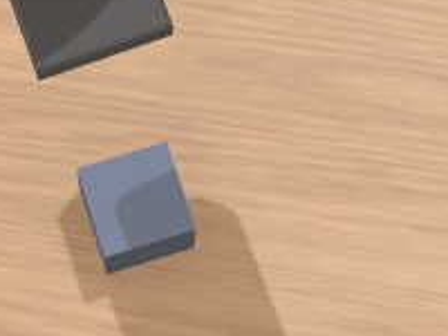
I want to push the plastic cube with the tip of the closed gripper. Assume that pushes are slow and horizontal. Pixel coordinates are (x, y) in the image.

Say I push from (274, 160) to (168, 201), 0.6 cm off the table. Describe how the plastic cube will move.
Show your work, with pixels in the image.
In the image, it goes mostly left.
The center of mass is at (136, 208). Projected to the push's height, it's at (136, 213).
The push's line passes through the center of mass.
Pushing left, through the center of mass, slides it with almost no turn.
Answer: It slides along with almost no turn.
